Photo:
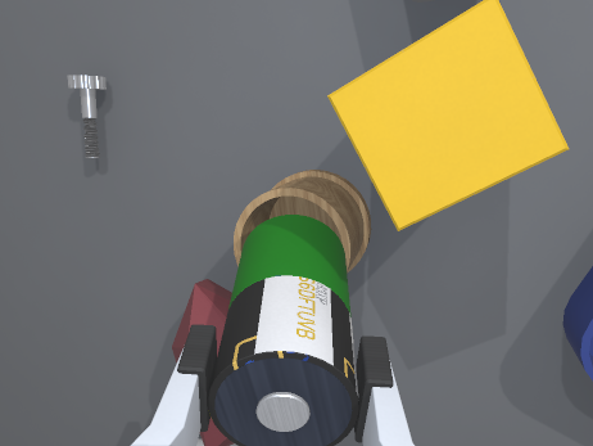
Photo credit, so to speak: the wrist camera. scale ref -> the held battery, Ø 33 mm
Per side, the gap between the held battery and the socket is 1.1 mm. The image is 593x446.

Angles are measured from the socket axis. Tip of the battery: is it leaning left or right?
Left.
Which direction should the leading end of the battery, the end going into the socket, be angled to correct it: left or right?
right
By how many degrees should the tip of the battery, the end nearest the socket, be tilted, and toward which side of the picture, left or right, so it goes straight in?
12° to the right
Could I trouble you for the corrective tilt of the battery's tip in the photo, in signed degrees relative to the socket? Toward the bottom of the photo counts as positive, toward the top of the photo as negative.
+16°
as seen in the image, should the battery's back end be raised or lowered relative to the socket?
it should be raised.
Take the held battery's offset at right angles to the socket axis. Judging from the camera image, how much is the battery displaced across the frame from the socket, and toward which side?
3.1 mm toward the right
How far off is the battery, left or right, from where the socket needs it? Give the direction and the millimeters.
3.1 mm right
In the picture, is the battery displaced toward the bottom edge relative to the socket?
Yes
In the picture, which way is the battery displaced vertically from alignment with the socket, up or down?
Down
